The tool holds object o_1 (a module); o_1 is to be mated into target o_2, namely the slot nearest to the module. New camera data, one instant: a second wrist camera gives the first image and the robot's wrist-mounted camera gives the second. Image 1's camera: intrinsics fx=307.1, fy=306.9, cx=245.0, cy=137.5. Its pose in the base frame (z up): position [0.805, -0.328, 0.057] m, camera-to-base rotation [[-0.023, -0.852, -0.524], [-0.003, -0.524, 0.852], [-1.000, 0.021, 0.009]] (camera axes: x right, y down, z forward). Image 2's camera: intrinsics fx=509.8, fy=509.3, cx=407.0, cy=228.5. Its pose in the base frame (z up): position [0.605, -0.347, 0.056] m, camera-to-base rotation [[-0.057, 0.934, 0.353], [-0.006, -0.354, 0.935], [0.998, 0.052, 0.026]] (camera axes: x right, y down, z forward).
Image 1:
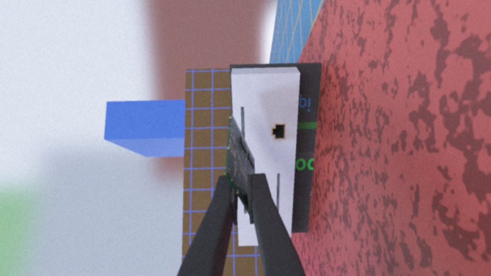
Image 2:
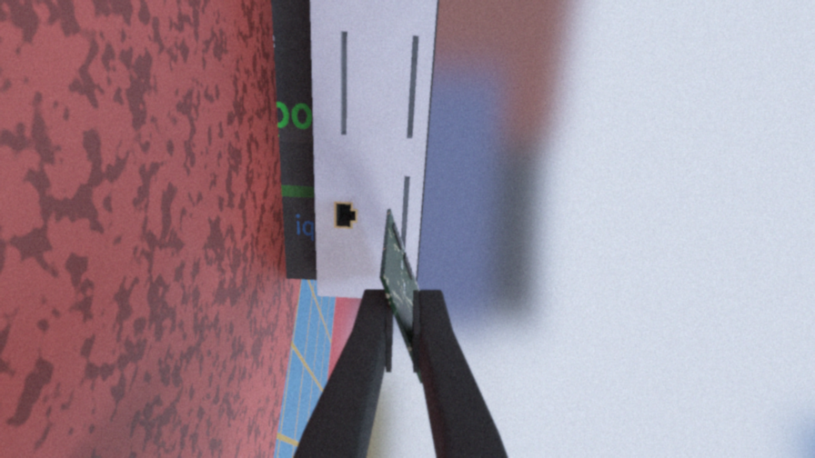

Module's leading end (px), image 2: x=404, y=251

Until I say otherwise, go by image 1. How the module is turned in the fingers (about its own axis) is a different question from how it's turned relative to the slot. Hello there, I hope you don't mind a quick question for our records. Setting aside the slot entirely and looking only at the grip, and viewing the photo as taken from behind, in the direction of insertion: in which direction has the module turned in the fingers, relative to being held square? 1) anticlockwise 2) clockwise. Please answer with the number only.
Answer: 1

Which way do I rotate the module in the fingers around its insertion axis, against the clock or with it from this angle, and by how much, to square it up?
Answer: With the clock, 19°
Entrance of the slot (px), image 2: x=404, y=218
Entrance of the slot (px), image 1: x=243, y=132
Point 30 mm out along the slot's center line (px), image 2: x=404, y=249
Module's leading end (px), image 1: x=242, y=136
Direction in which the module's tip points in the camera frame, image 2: [0.00, -0.36, 0.93]

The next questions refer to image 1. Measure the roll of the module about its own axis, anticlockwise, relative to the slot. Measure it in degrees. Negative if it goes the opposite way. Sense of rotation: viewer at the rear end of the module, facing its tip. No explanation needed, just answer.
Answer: 21
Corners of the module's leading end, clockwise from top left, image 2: x=387, y=209, x=390, y=208, x=419, y=290, x=416, y=291
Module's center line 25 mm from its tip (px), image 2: x=403, y=276
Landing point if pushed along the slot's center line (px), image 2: x=404, y=230
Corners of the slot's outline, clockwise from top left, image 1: x=240, y=106, x=244, y=106, x=245, y=155, x=242, y=155

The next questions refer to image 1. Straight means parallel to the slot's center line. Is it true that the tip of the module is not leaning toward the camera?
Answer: No
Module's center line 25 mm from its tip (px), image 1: x=242, y=157
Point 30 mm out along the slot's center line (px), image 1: x=242, y=150
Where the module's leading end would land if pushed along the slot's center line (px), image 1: x=242, y=125

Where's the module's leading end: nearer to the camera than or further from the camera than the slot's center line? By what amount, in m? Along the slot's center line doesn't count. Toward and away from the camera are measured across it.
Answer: 0.006 m nearer

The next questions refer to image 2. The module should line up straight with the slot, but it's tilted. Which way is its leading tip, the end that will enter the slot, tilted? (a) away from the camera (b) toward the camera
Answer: a

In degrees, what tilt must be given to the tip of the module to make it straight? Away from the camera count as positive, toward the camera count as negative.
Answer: -5°
